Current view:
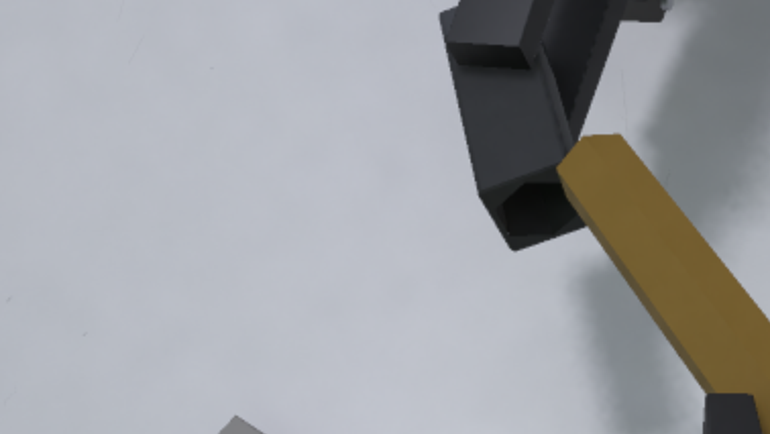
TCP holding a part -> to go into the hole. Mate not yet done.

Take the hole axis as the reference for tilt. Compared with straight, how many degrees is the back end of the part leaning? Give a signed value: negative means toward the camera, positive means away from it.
-6.9°
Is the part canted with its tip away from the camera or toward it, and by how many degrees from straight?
Tip away from the camera, 6.9°
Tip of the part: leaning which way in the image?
Left
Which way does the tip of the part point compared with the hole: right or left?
Left
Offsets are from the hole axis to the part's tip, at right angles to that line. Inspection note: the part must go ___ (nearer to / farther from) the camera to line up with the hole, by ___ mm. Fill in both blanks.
Farther from, 9.5 mm
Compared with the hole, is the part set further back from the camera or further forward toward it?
Further forward
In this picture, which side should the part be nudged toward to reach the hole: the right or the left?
It should be nudged toward the left.
